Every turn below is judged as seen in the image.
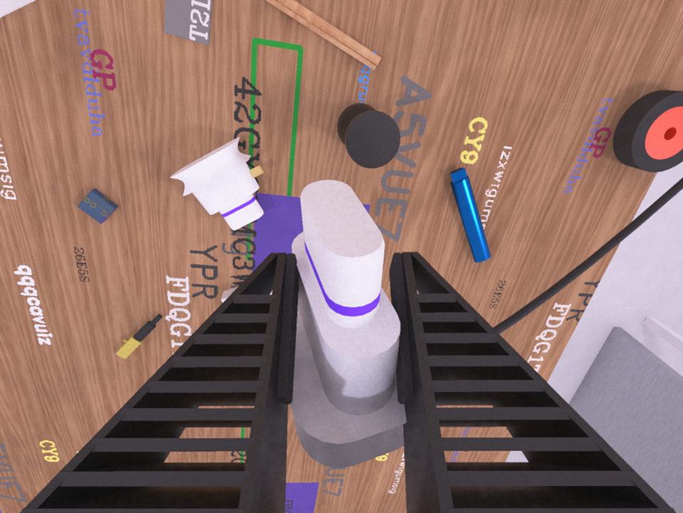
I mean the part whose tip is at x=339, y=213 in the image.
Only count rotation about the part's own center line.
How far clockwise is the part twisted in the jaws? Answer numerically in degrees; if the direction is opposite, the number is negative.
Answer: -19
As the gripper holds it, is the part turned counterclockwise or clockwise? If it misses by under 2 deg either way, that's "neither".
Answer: Counterclockwise
